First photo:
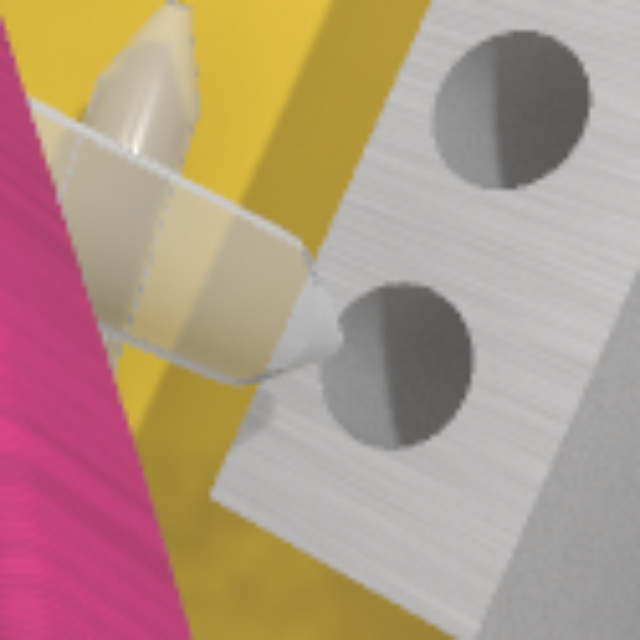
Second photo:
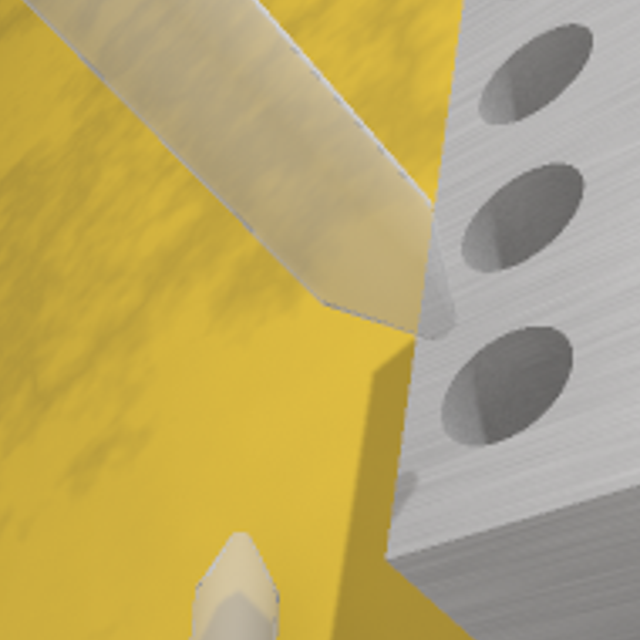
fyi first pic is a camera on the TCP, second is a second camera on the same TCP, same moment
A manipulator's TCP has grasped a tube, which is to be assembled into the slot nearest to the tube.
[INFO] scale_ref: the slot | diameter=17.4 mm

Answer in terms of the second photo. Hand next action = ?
Shift the tube 0.6 mm right. Then guide it straight in.
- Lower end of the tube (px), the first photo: (324, 339)
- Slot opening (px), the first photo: (394, 365)
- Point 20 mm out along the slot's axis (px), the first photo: (291, 317)
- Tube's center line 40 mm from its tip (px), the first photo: (84, 227)
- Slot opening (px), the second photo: (504, 385)
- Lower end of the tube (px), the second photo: (442, 326)
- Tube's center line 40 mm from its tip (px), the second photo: (221, 87)
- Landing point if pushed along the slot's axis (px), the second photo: (501, 390)
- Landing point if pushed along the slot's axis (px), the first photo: (389, 369)
